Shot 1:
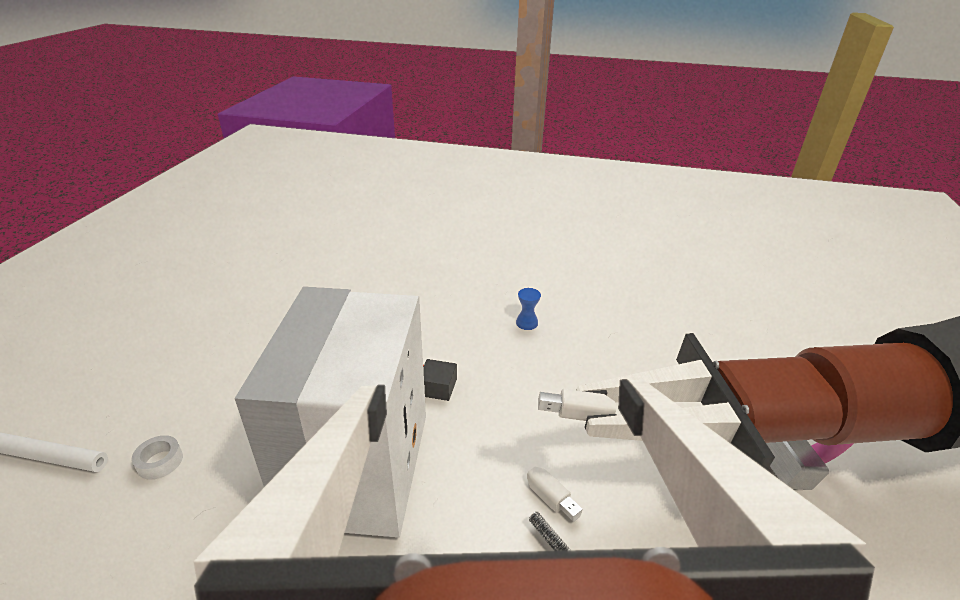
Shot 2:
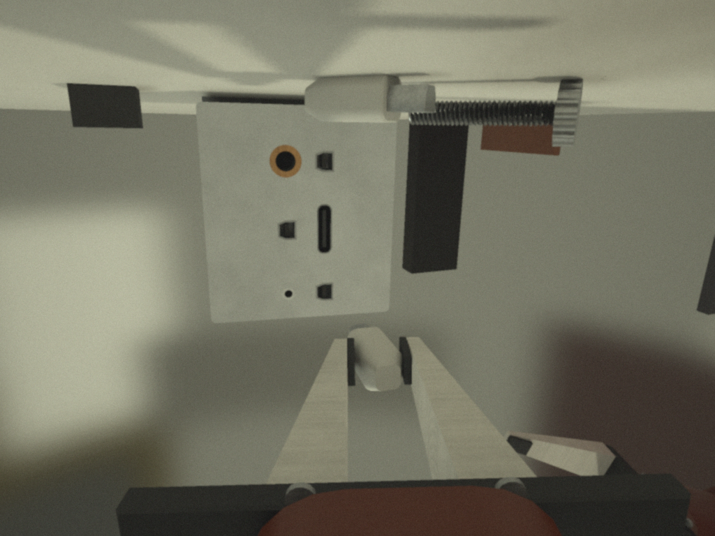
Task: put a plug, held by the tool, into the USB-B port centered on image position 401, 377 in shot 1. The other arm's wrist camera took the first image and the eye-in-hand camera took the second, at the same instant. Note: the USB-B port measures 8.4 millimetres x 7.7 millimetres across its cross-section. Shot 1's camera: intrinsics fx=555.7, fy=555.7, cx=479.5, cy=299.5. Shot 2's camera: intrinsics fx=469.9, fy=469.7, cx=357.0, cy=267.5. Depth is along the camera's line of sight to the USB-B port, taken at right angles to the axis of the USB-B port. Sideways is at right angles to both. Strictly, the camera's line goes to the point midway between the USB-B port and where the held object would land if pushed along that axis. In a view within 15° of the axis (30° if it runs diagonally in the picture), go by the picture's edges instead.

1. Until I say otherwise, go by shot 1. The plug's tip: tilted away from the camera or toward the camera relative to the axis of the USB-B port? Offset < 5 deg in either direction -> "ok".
ok
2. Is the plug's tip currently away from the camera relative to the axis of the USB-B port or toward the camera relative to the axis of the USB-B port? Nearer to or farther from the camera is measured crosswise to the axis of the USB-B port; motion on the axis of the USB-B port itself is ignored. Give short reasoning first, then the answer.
Shot 1: tip at [538, 399], USB-B port at [401, 377]
Shot 2: tip at [357, 333], USB-B port at [324, 291]
Let g be the gap along the axis, d the offset away from shot 1's camera, and s the offset downward in shot 1
s ≈ 6.8 mm
In shot 1 it looks 75.6 mm out along the axis: 0.98 g + 0.18 d = 75.6
In shot 2 it looks 20.5 mm out along the axis: 0.37 g - 0.87 d - 0.33 s = 20.5
Solving: g = 76.0 mm, d = 6.2 mm
Final answer: Away
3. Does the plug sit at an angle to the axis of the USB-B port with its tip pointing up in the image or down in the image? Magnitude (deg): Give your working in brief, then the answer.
Tip at [538, 399]
30 mm back along its center line: [593, 407]
If it were straight, that would be at [594, 403]
The difference has a component of 3.5 px down in the image
At about 1.85 px/mm, that's 3.5 / 1.85 = 1.9 mm
Its back end leans asin(1.9 / 30) = 4° that way, so its tip points up in the image
Final answer: 4 deg up
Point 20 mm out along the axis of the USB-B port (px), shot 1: [437, 380]
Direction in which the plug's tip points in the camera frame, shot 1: [-0.99, -0.13, 0.00]
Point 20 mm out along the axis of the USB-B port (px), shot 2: [330, 304]
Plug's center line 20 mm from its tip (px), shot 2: [370, 352]
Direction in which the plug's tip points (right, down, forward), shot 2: [-0.22, -0.19, 0.96]
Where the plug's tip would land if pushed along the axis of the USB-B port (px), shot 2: [325, 276]
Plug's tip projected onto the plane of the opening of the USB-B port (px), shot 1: [402, 390]
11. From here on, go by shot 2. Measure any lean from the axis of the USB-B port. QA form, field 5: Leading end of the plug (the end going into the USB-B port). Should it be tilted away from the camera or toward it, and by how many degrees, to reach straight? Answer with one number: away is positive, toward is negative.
-5°
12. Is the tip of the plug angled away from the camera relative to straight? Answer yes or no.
yes
